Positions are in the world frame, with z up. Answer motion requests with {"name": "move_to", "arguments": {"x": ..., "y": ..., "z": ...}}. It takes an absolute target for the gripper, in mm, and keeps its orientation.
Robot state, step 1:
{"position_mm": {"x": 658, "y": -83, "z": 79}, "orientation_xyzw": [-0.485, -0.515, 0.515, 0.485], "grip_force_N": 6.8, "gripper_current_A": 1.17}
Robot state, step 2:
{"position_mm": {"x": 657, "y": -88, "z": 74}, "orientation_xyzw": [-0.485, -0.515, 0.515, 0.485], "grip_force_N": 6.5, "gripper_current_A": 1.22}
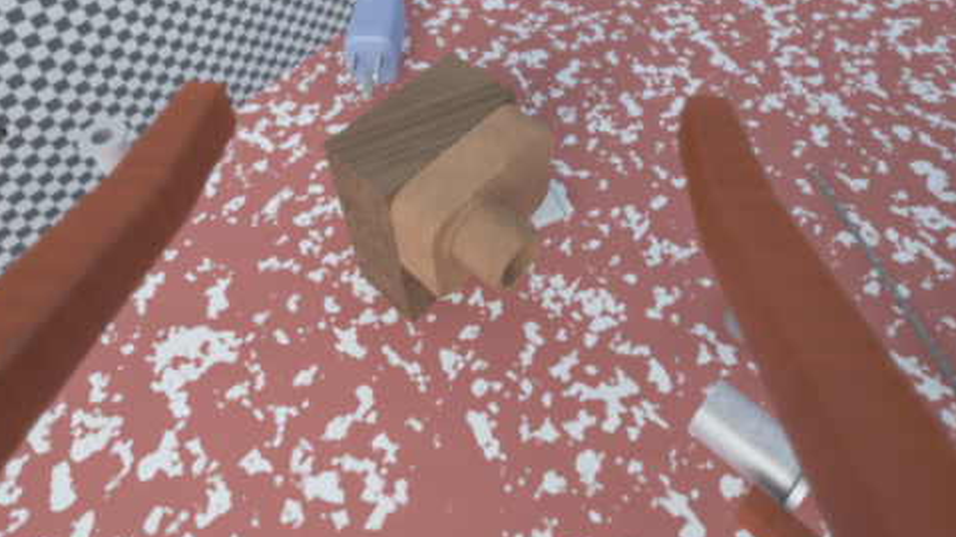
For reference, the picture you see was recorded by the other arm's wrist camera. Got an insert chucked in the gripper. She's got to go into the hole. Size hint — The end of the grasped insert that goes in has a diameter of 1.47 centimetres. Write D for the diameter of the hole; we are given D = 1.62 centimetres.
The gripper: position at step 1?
{"x": 658, "y": -83, "z": 79}
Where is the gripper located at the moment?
{"x": 657, "y": -88, "z": 74}
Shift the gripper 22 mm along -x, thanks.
{"name": "move_to", "arguments": {"x": 635, "y": -88, "z": 74}}
